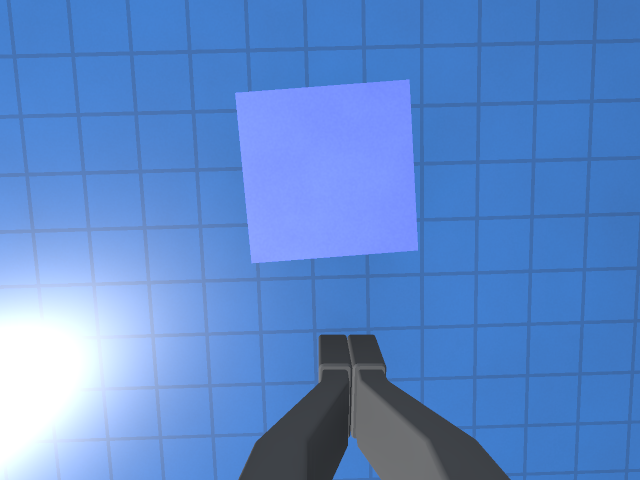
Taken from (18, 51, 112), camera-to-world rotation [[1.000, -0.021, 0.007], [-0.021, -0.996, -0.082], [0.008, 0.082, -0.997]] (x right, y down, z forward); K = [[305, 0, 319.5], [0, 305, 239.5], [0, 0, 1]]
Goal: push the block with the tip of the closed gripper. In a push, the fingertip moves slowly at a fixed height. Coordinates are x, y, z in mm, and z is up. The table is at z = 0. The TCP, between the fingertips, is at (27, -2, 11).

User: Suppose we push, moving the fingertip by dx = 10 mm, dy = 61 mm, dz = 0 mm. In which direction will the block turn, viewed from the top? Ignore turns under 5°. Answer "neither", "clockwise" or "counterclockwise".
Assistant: counterclockwise
